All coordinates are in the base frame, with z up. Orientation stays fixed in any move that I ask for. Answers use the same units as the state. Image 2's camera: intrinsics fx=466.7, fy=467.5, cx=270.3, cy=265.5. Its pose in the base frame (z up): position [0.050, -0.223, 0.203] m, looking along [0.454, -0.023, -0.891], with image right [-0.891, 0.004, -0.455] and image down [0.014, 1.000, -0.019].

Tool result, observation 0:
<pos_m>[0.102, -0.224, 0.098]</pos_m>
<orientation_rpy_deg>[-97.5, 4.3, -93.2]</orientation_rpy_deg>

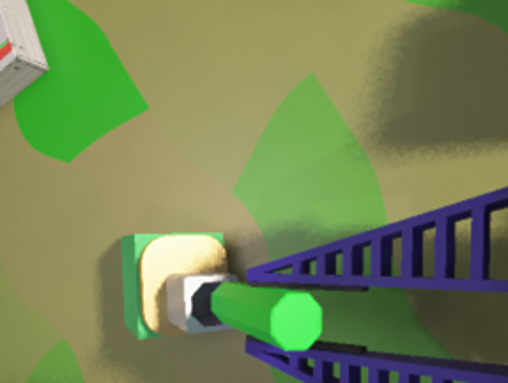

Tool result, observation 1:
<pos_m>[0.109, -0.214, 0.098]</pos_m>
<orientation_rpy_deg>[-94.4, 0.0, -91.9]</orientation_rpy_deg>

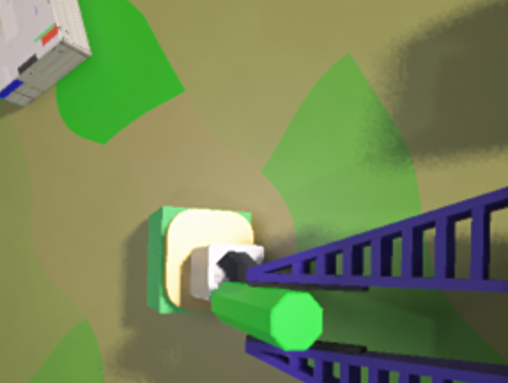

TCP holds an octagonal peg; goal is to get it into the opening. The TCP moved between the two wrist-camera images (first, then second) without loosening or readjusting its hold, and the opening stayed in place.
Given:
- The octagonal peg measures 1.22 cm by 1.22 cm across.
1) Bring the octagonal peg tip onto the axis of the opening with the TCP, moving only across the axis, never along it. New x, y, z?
[0.108, -0.223, 0.097]

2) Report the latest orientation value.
[-94.4, 0.0, -91.9]
